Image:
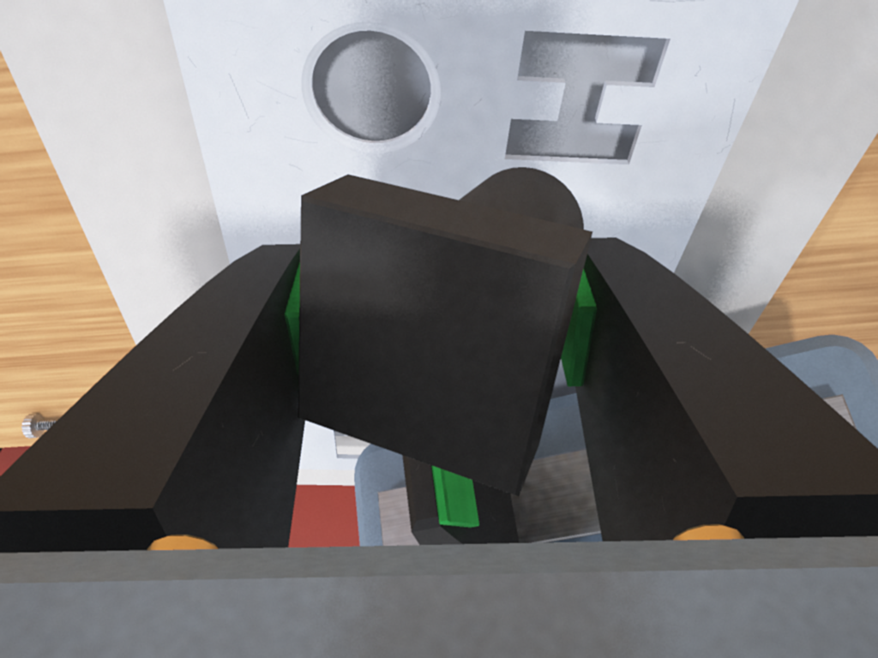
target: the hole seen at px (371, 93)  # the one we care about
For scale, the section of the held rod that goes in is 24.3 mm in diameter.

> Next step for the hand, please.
Tilt the held rod's back end 20.8° right and 22.5° to the far side, pivoting on its leading end. Shift the held rod 30 mm left and 17 mm to the near side. Then push it straight in.

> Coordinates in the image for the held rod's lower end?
(522, 228)

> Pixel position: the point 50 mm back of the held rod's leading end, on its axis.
(431, 334)

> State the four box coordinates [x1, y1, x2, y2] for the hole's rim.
[311, 32, 430, 145]

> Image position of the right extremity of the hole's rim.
(430, 90)

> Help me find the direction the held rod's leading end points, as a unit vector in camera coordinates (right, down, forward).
[0.36, -0.42, 0.83]

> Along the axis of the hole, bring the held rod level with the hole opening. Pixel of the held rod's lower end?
(511, 158)

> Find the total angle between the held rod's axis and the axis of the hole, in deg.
30.3°
